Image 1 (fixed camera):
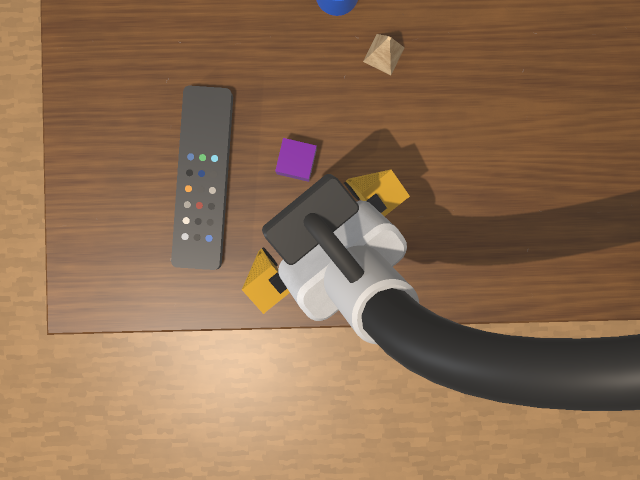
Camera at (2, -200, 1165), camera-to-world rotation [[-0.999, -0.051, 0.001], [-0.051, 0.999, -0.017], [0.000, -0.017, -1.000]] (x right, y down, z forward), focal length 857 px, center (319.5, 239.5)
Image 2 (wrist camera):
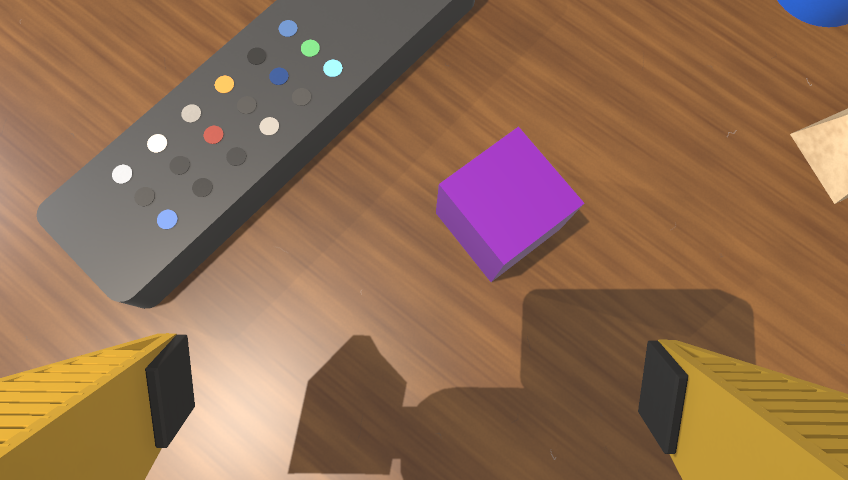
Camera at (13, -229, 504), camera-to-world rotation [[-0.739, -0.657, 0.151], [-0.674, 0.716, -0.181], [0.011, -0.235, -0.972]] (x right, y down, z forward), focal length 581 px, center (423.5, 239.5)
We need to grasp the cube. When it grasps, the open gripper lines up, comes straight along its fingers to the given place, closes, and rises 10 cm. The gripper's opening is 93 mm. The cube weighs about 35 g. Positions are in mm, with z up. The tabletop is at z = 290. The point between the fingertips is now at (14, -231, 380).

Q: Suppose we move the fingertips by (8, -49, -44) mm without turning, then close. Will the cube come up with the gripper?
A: No

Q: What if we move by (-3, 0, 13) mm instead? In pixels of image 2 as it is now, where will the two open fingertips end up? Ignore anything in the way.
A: (175, 379) and (680, 385)

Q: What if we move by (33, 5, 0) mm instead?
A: (68, 282) and (503, 288)

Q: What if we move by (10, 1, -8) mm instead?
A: (171, 342) and (590, 347)

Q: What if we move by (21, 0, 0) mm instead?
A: (123, 300) and (562, 306)

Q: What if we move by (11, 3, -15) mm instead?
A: (172, 348) and (570, 353)

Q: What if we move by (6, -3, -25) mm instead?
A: (223, 347) and (594, 351)

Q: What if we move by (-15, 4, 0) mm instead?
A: (229, 438) and (690, 443)

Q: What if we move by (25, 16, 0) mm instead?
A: (54, 344) and (501, 350)
